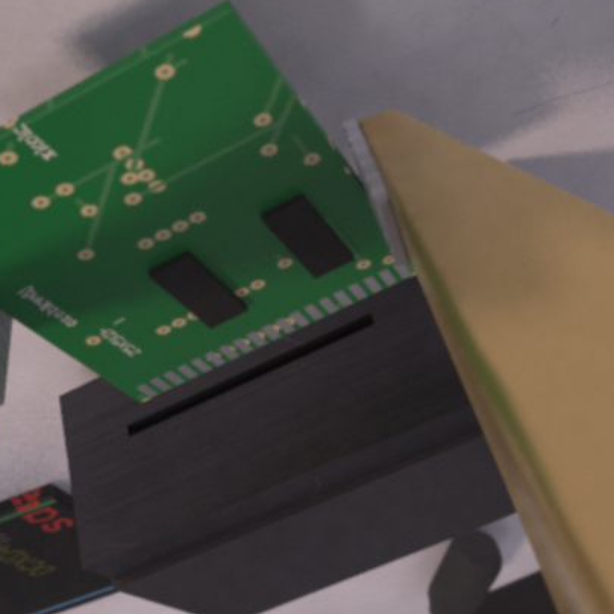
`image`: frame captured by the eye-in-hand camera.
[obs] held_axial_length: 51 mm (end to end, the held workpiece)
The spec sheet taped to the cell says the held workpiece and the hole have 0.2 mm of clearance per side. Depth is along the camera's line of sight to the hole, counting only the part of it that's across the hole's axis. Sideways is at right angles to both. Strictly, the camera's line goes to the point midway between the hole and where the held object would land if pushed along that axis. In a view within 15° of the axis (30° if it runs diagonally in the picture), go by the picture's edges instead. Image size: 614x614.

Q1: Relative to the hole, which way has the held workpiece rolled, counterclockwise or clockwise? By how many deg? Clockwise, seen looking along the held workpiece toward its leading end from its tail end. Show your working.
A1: Across its leading end, its midline runs from (141, 397) to (420, 266)
Matched to the hole, that would run from (141, 395) to (421, 268)
So it's rolled about 1° counterclockwise
Final answer: counterclockwise, 1 degree

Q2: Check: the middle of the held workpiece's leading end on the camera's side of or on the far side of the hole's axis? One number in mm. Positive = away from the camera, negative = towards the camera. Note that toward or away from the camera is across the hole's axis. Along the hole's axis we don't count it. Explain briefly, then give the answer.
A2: Leading end at (276, 334), hole at (246, 376)
Gap along the axis ≈ 16.4 mm
Pushed straight in, it lands at (328, 376)
Its miss has a component of 66.4 px towards the camera
Scale that way ≈ 6.08 px/mm
Offset = 66.4 / 6.08 = 10.9 mm
Final answer: -10.9

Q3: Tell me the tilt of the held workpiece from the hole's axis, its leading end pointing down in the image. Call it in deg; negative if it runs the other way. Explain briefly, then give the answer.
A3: Leading end at (276, 334)
50 mm back along its center line: (38, 115)
If it were straight, that would be at (31, 135)
The difference has a component of 21.4 px up in the image
At about 11.16 px/mm, that's 21.4 / 11.16 = 1.9 mm
Its tail end leans asin(1.9 / 50) = 2° that way, so its leading end points down in the image
Final answer: +2

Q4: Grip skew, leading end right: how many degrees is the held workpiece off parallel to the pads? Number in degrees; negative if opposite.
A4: +11
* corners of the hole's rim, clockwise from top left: (126, 425), (370, 312), (374, 324), (128, 437)
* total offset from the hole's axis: 12.9 mm
